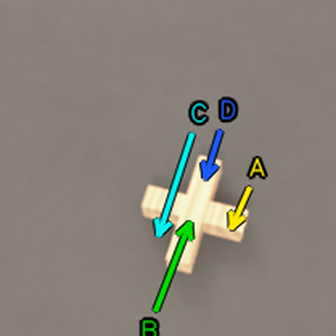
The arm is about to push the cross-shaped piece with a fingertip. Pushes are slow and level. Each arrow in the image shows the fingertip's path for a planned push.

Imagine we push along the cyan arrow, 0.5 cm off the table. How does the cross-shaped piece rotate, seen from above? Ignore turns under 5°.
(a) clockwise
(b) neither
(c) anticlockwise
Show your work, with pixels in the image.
The push goes from [191, 134] to [159, 234].
In the image, it goes mostly down.
The center of mass is at [194, 213].
The push's line passes left of the center of mass.
Pushing down, left of the center of mass, turns it counterclockwise.
Answer: c
